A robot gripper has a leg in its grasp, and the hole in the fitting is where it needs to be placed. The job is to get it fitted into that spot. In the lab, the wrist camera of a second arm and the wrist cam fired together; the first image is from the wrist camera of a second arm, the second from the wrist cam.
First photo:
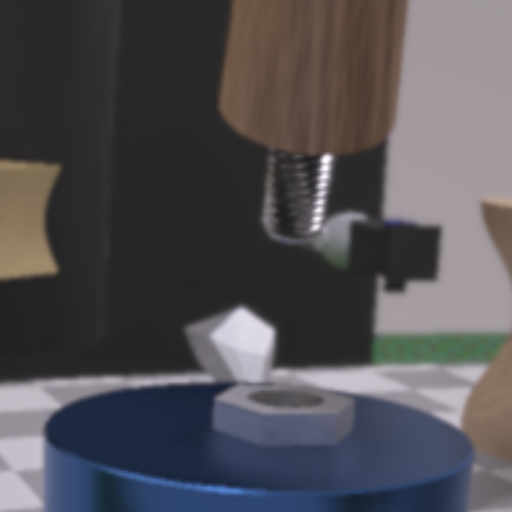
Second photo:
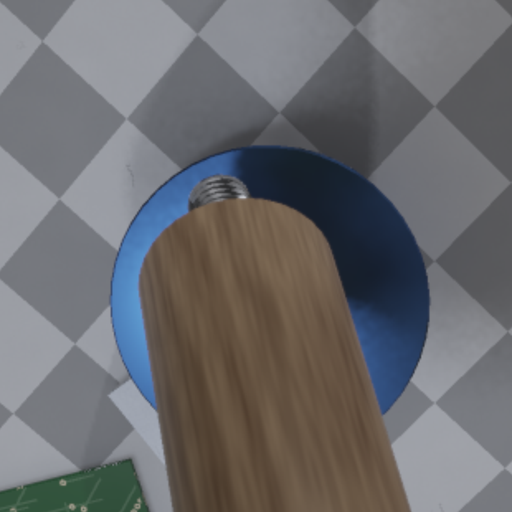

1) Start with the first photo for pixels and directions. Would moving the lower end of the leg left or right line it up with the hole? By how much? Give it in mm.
right, 0.3 mm

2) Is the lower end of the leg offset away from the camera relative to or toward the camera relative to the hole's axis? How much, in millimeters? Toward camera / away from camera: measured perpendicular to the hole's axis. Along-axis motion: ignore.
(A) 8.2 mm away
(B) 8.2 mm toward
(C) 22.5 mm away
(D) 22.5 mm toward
C

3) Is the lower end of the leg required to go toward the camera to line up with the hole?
yes

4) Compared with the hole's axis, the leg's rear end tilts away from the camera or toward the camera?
toward

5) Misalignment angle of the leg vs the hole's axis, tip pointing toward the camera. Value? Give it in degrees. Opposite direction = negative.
-30

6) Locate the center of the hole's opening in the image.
[285, 398]

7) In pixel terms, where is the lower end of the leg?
[293, 226]

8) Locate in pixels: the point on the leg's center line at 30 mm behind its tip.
[314, 60]

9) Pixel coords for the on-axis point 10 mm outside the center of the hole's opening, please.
[289, 330]

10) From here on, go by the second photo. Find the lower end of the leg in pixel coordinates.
[219, 201]

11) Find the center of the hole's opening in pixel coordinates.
[283, 306]

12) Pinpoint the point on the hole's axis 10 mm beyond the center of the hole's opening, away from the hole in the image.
[280, 317]

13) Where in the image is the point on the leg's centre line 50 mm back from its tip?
[274, 440]

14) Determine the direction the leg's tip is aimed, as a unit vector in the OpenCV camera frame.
[-0.20, -0.63, 0.75]

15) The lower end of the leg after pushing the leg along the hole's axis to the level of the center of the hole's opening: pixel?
[236, 193]

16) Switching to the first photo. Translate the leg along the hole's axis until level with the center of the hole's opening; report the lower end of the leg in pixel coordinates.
[285, 367]

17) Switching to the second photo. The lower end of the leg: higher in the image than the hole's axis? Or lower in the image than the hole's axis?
higher

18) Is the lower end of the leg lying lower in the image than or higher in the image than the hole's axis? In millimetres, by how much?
higher, 20.9 mm
